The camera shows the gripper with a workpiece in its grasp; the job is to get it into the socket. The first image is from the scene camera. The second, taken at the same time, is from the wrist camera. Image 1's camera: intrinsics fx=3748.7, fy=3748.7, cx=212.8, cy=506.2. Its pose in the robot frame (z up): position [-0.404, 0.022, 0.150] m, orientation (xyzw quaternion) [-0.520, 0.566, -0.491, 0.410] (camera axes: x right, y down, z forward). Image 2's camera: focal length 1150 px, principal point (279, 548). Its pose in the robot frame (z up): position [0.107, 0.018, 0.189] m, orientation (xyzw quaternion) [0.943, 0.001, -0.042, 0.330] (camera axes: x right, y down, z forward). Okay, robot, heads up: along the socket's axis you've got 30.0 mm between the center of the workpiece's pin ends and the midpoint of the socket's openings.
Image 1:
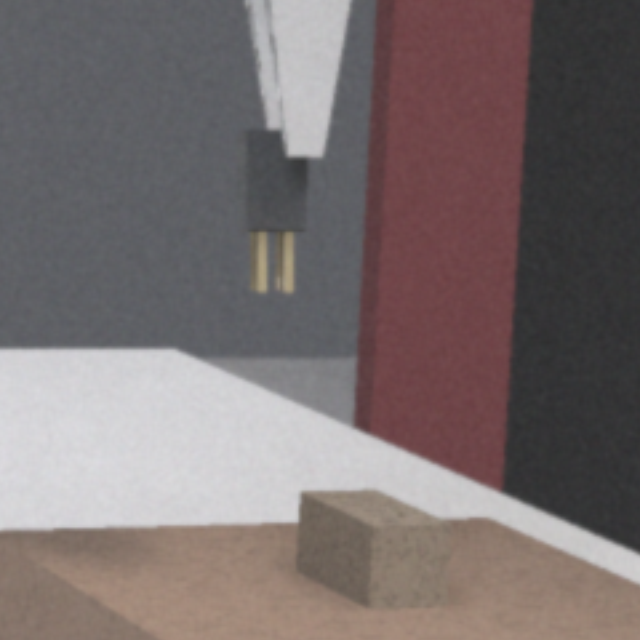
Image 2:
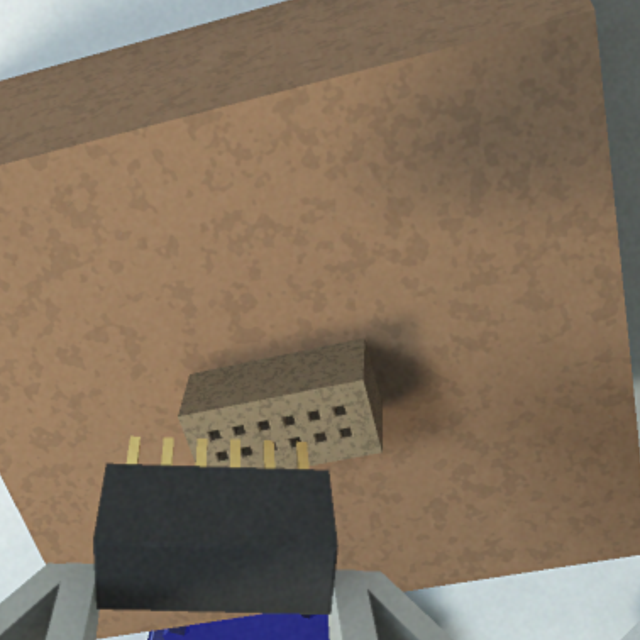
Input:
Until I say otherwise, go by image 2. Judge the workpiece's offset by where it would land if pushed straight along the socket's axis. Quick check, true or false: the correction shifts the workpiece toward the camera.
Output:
False
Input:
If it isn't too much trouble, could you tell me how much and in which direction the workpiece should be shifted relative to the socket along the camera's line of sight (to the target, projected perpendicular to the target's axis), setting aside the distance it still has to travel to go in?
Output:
15.4 mm away from the camera
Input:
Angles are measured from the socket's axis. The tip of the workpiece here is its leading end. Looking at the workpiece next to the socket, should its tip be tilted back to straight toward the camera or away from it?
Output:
Its tip should be tilted back toward the camera.
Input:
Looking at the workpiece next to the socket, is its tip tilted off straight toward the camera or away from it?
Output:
Its tip is tilted off away from the camera.
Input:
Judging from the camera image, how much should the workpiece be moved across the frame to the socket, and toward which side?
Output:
6.8 mm toward the right
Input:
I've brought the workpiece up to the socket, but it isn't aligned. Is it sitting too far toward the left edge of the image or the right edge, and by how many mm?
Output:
The left edge, 6.8 mm
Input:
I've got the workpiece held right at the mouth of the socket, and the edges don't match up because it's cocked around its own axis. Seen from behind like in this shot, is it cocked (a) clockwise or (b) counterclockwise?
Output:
a
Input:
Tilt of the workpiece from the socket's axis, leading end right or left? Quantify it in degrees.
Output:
6° left
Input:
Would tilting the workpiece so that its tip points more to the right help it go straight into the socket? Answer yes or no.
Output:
yes
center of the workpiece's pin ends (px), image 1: (271, 290)
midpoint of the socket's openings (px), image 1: (374, 507)
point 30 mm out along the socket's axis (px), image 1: (386, 290)
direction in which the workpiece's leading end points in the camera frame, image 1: [0.00, 1.00, 0.08]
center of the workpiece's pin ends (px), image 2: (218, 457)
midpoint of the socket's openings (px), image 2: (280, 434)
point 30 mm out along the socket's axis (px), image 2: (259, 576)
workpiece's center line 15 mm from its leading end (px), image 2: (216, 540)
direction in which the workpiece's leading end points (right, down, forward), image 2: [-0.03, -0.59, 0.80]
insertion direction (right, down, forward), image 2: [0.08, -0.62, 0.78]
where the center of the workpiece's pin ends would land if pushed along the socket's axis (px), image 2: (246, 325)
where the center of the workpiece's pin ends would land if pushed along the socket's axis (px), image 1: (260, 509)
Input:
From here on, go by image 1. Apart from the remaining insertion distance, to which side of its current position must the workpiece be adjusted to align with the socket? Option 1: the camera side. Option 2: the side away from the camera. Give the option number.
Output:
2
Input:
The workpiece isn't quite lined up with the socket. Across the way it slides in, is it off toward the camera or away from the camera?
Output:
toward
